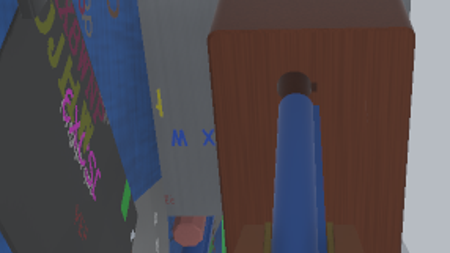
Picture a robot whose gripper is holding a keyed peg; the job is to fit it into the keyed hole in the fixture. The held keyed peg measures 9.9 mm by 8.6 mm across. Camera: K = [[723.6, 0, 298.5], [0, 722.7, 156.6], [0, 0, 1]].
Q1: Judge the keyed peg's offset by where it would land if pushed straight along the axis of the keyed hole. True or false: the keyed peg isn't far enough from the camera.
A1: False

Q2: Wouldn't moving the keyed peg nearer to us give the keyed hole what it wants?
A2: Yes

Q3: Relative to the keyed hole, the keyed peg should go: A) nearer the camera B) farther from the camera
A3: A
